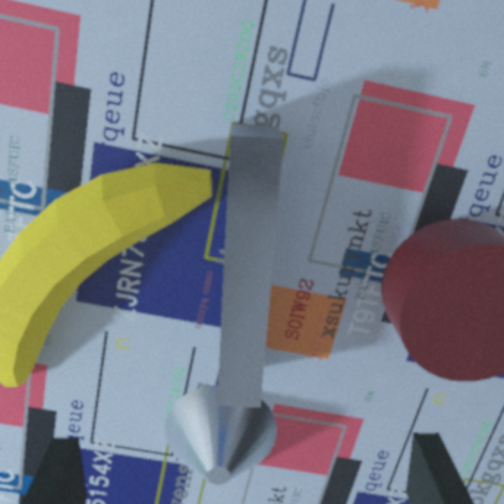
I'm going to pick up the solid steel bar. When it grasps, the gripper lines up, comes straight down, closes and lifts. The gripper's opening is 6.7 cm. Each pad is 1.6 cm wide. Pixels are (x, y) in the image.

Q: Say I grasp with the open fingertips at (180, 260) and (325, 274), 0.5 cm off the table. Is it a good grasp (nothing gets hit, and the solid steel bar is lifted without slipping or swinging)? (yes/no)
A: yes
